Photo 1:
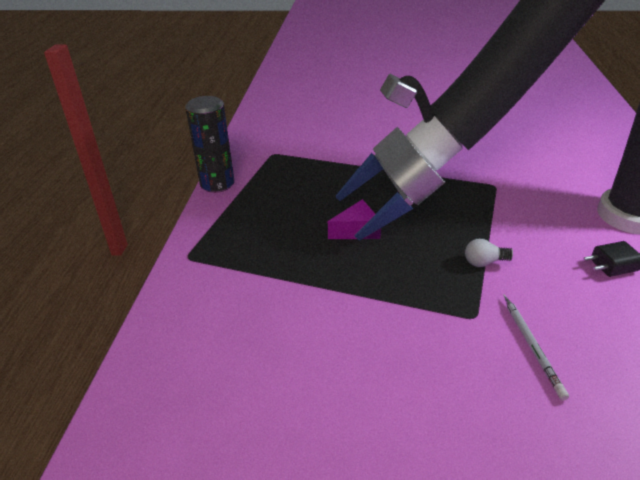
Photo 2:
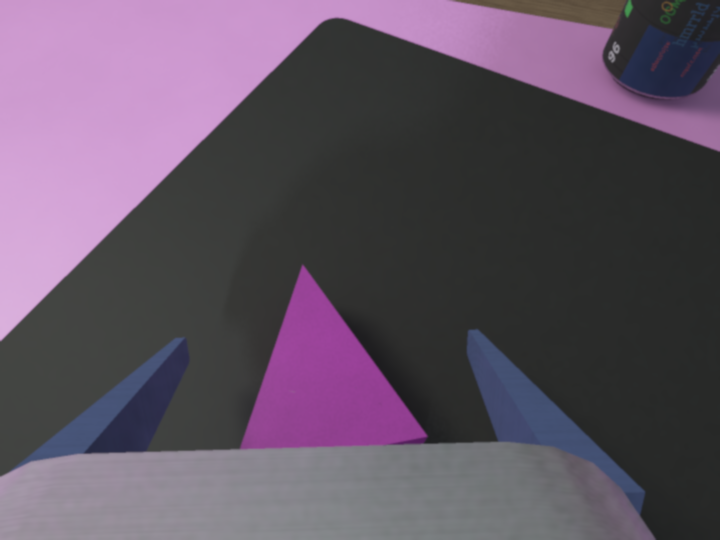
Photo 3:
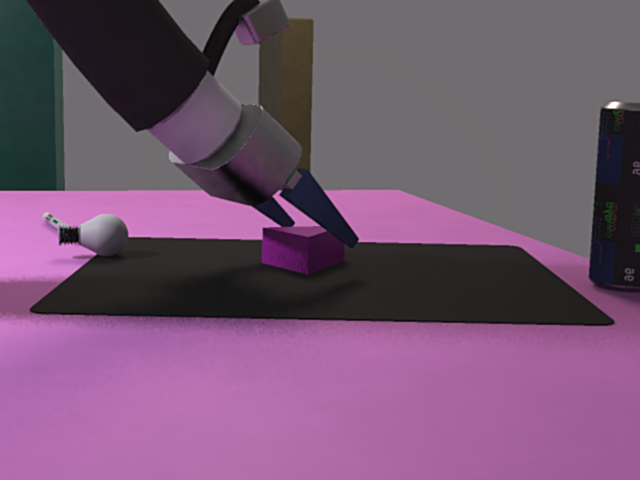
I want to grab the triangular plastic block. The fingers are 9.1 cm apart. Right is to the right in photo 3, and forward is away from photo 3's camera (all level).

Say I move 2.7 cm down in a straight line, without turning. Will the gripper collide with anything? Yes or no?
Yes
